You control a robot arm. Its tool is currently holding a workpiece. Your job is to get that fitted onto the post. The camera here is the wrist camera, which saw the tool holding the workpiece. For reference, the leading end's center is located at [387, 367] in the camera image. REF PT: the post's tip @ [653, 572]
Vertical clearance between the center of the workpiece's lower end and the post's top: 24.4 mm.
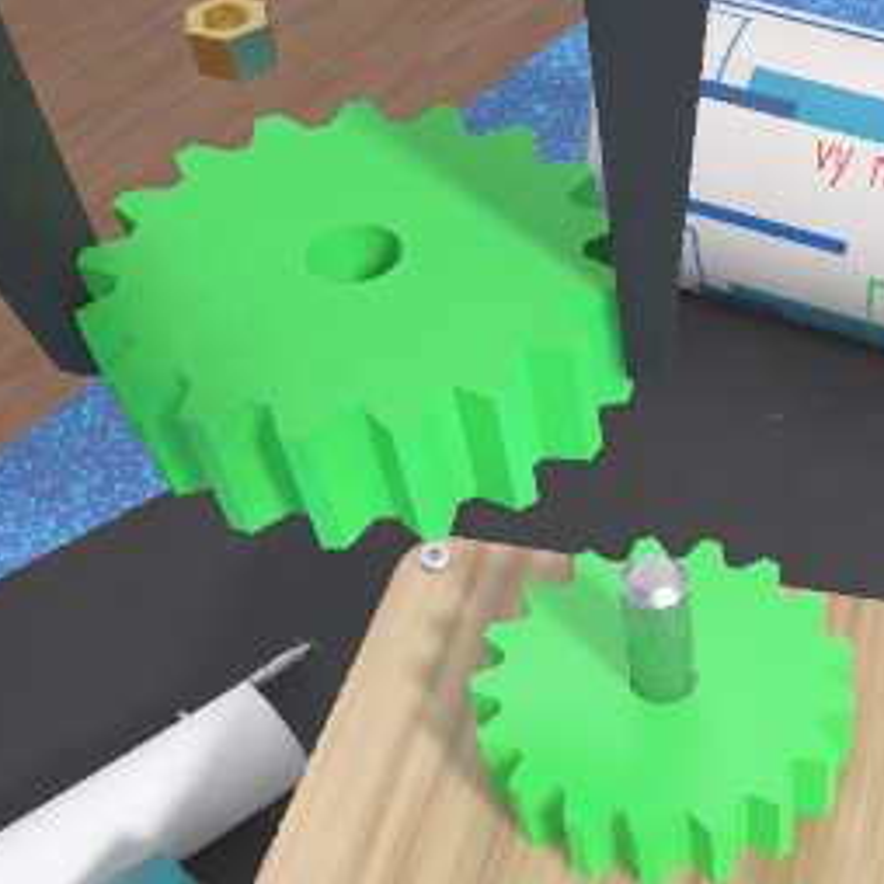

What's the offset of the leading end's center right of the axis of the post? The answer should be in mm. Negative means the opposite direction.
-22.6

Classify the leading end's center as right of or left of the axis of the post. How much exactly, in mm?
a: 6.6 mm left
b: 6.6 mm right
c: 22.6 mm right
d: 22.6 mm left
d

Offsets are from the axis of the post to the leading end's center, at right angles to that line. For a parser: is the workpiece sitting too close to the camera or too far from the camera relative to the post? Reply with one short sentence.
It is too far from the camera.

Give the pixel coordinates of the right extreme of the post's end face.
[676, 569]

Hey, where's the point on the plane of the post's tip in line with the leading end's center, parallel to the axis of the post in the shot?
[441, 553]
